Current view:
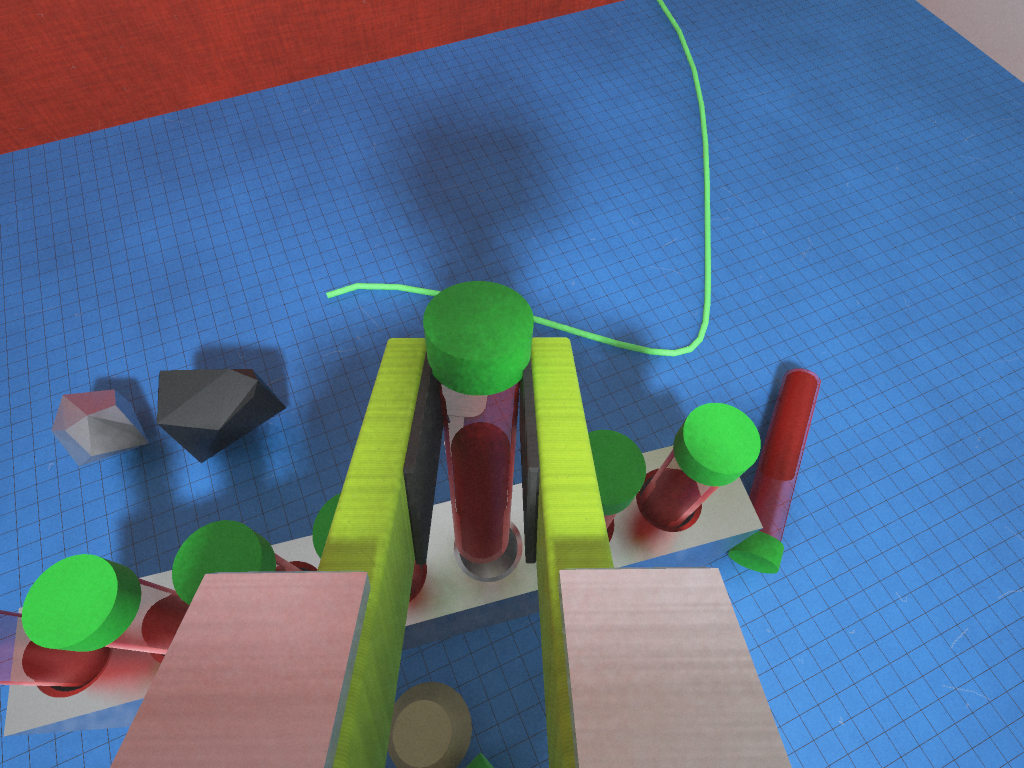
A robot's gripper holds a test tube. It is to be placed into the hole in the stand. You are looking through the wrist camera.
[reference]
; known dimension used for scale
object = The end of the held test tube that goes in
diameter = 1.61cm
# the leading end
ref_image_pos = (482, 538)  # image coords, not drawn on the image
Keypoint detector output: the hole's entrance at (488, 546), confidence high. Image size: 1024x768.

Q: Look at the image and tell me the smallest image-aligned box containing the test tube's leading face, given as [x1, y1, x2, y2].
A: [458, 516, 505, 562]
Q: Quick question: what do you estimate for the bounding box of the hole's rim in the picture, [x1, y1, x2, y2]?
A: [458, 517, 517, 576]
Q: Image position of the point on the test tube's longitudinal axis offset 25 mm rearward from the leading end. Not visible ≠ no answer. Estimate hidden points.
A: (481, 500)
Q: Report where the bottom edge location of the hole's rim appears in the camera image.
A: (487, 576)
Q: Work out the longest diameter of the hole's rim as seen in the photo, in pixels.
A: 60
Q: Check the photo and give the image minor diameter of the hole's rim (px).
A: 58
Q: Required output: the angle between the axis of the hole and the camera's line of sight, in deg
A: 13
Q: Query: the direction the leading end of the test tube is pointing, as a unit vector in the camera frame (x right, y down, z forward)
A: [-0.03, 0.62, 0.79]
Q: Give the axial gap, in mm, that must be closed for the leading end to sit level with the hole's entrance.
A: Hard to tell from nearly end-on: probably 2 to 22 mm. A look from the side would help.
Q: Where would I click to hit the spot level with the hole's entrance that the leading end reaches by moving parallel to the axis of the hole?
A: (482, 546)
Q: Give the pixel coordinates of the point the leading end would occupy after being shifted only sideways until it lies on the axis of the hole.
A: (487, 538)
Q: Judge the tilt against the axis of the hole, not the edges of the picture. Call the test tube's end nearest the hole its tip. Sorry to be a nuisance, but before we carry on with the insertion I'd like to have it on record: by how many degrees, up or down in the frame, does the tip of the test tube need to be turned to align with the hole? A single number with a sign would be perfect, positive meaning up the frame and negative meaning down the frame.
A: +10°
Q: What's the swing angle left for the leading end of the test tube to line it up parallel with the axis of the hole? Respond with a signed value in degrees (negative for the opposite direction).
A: -1
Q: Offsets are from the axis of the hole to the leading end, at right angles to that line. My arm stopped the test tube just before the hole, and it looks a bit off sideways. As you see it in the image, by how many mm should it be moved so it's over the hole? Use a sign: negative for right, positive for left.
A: -2 mm
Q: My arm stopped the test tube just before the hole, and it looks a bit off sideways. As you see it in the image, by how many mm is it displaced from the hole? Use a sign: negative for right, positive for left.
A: +2 mm
